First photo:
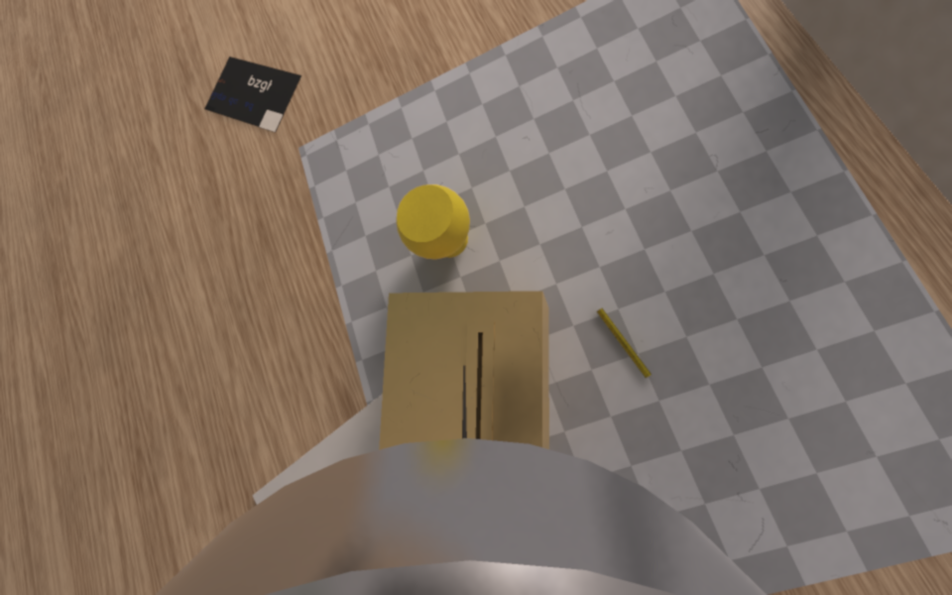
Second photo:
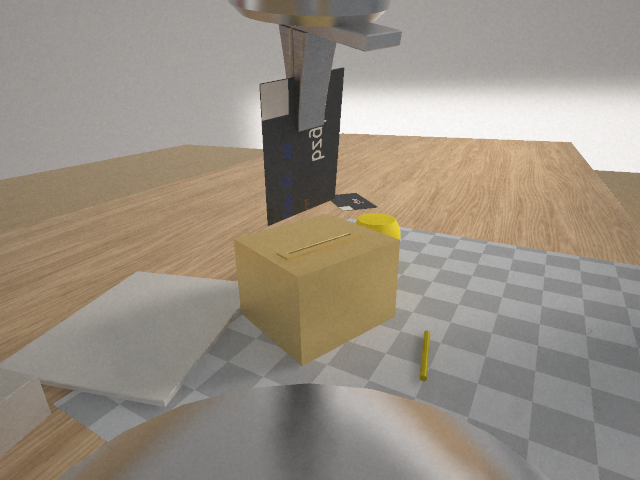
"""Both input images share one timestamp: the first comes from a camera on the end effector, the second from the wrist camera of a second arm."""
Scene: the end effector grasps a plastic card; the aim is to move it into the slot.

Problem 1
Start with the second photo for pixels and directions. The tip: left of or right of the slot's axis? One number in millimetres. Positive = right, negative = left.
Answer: -12
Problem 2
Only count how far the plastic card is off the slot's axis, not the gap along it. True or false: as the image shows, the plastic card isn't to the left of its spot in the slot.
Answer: False
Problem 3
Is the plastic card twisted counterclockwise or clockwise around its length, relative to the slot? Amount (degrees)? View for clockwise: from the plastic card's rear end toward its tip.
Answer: 0°
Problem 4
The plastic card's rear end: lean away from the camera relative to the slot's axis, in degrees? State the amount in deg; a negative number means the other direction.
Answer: -17
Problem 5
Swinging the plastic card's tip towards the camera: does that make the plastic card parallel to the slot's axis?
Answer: Yes
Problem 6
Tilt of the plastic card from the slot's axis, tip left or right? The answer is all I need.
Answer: Left
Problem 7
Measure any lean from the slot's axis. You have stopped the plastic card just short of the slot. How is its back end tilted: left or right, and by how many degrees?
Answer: Right, 3°
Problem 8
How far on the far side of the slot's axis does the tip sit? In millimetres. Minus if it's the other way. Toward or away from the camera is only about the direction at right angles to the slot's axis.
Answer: -9
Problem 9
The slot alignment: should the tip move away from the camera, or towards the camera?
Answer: Away
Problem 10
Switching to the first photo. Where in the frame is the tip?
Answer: (463,430)
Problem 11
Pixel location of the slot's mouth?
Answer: (478,389)
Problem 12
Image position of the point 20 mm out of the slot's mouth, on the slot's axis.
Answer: (468,392)
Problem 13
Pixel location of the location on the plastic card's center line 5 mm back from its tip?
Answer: (463,435)
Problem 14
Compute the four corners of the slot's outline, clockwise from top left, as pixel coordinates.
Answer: (478,332), (482,332), (479,449), (475,449)
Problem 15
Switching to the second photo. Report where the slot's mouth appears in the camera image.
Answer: (321,242)
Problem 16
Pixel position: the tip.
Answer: (302,211)
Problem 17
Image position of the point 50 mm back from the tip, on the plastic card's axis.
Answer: (303,140)
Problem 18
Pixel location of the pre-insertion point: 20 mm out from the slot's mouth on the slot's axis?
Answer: (320,215)
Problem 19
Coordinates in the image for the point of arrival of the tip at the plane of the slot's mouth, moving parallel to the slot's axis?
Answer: (304,248)
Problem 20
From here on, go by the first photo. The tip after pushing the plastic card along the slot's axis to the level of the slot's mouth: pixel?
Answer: (477,420)
